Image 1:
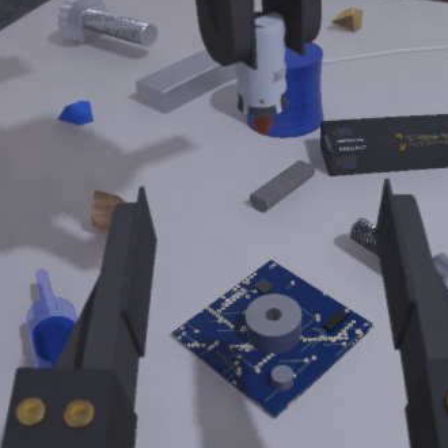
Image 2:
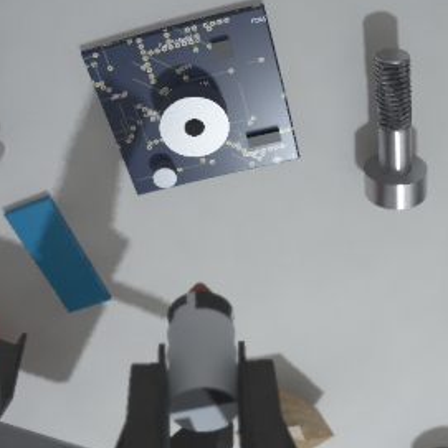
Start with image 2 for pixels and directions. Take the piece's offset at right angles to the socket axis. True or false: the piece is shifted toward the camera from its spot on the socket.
True
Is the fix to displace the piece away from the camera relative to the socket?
Yes
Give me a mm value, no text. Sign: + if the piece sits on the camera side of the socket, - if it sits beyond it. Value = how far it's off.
1.4
